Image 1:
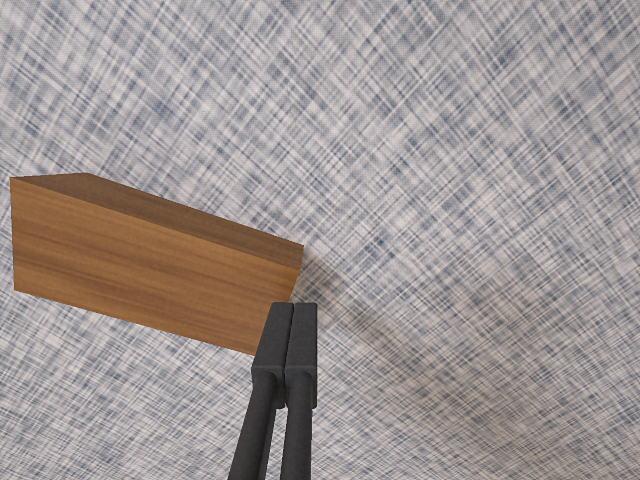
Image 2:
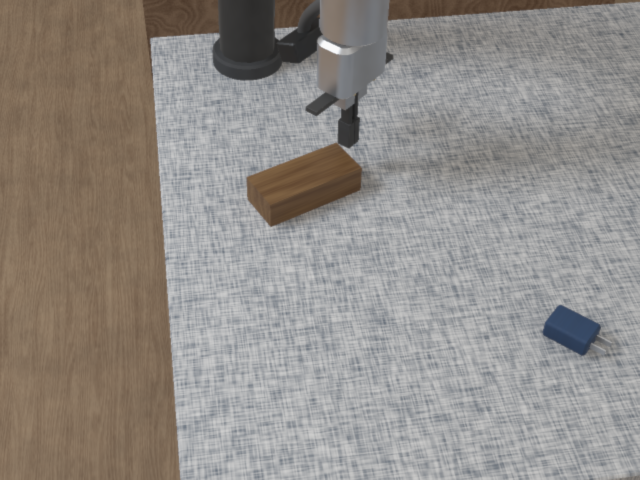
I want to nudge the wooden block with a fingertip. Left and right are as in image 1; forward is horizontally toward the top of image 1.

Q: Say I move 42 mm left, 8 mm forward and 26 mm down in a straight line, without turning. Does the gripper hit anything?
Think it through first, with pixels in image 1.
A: Path of the gripper's tip: [294, 319] to [215, 274]
Height above the table: 43 mm to 17 mm
After 20 mm, a finger hits the wooden block at [262, 313].
Answer: Yes.
